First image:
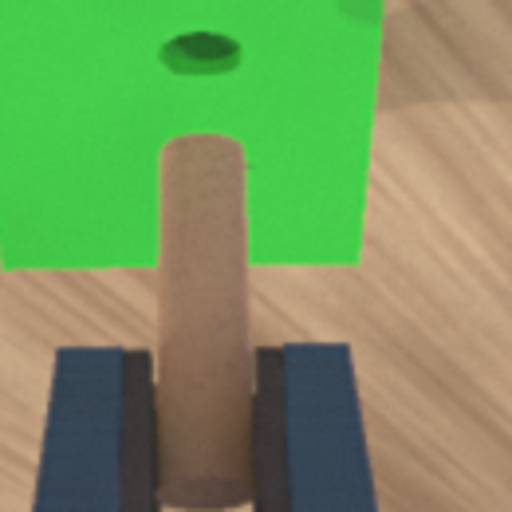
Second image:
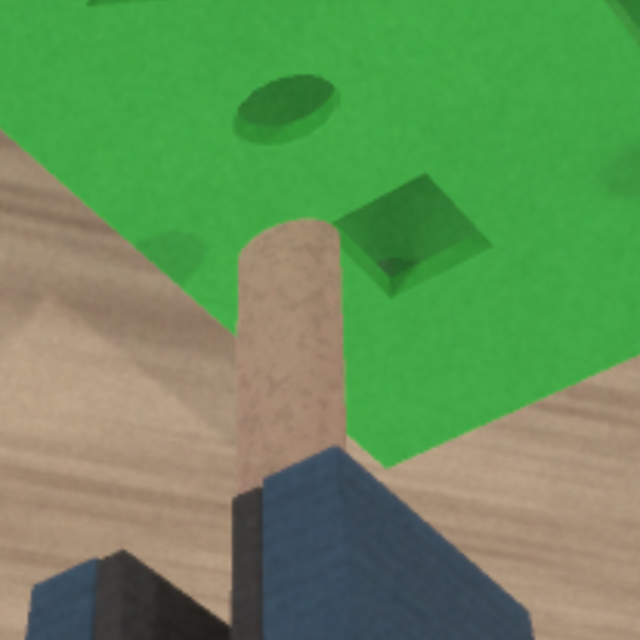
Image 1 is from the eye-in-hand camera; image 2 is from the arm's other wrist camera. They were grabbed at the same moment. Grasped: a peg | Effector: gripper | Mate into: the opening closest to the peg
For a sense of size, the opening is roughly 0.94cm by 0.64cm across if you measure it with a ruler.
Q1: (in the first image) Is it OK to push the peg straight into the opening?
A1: Yes. It's lined up and straight, so guide it straight in.

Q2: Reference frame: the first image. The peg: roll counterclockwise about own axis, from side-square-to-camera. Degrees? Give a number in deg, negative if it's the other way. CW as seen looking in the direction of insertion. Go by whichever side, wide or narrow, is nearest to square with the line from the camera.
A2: 1
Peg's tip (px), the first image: (202, 153)
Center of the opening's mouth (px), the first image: (201, 55)
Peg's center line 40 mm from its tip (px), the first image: (205, 478)
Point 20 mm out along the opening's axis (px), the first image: (202, 184)
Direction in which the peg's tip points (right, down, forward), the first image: [-0.01, -0.80, 0.60]
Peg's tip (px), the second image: (288, 252)
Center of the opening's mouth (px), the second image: (285, 112)
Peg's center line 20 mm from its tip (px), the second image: (291, 455)
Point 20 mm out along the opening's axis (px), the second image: (287, 292)
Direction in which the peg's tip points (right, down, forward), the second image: [-0.01, -0.80, 0.60]
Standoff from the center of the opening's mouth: 15.6 mm
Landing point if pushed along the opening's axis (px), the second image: (286, 113)
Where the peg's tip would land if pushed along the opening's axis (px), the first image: (201, 54)
